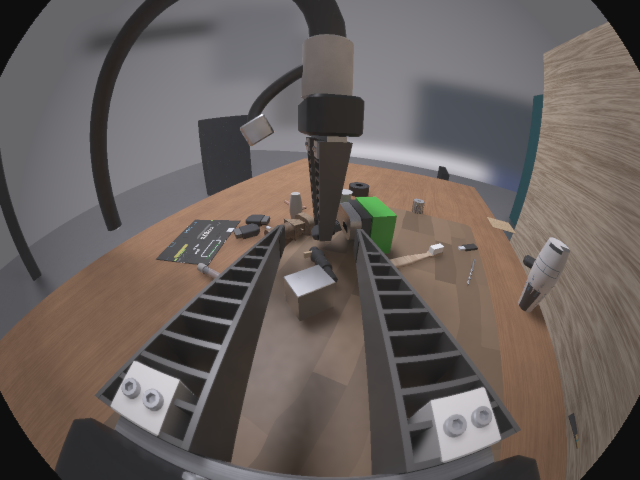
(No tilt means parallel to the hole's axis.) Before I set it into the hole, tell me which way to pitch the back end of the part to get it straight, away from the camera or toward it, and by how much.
Toward the camera by 13.1°
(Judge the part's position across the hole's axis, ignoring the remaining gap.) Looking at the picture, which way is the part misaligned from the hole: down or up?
Up
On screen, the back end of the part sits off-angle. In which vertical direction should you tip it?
Up
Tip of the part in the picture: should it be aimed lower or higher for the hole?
lower
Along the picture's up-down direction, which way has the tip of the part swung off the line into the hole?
Upward
